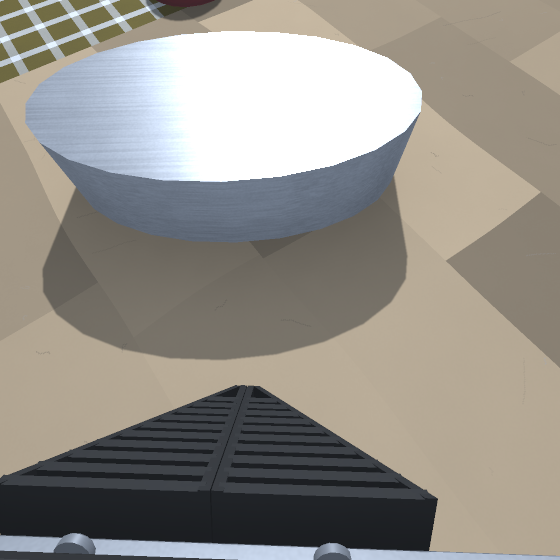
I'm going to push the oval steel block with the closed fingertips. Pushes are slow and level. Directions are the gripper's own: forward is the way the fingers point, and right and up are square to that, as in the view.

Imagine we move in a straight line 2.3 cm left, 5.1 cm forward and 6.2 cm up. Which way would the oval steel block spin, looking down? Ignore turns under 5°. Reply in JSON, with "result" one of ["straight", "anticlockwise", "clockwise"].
{"result": "clockwise"}

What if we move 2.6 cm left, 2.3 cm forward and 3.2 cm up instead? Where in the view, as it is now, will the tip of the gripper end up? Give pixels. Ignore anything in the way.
[174, 269]

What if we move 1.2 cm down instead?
[247, 436]
